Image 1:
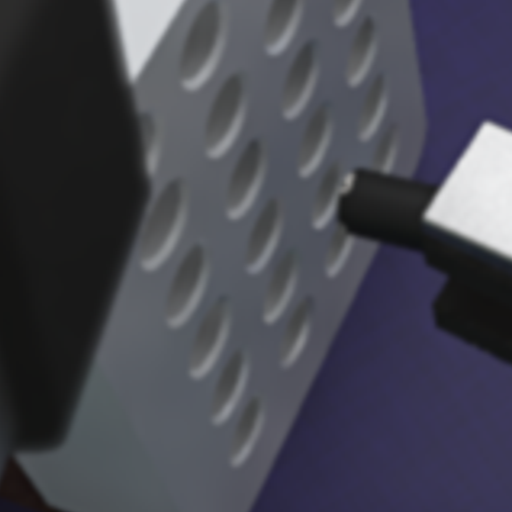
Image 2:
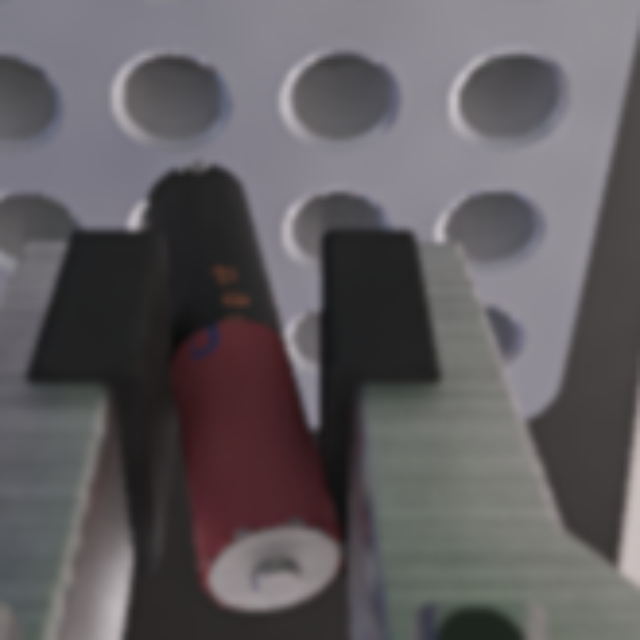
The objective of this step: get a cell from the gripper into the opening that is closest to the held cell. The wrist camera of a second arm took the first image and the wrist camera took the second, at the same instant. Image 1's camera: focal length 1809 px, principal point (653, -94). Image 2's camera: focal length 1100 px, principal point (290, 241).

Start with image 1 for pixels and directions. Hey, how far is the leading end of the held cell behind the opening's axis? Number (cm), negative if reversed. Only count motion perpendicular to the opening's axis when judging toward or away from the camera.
-0.36

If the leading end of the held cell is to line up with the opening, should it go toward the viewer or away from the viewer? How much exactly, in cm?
Away, 0.36 cm

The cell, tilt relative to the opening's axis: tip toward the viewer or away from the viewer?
Away

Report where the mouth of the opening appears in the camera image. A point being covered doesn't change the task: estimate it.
(248, 177)

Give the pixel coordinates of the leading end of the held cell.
(351, 200)

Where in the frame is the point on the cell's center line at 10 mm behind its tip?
(408, 214)

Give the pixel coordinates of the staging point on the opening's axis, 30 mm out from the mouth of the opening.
(422, 235)

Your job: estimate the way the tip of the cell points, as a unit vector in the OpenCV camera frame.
[-0.93, -0.16, 0.34]

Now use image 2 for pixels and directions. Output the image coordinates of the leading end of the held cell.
(195, 202)

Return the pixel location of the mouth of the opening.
(172, 103)

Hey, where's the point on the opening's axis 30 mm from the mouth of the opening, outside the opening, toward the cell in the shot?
(146, 278)

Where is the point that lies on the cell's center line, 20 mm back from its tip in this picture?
(224, 338)

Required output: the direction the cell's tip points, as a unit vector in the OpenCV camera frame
[-0.19, -0.62, 0.76]

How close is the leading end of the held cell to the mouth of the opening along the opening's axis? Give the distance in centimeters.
1.84 cm

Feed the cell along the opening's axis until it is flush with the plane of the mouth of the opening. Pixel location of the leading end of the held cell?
(206, 103)

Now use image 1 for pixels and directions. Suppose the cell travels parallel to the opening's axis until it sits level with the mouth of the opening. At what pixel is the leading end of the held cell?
(244, 164)
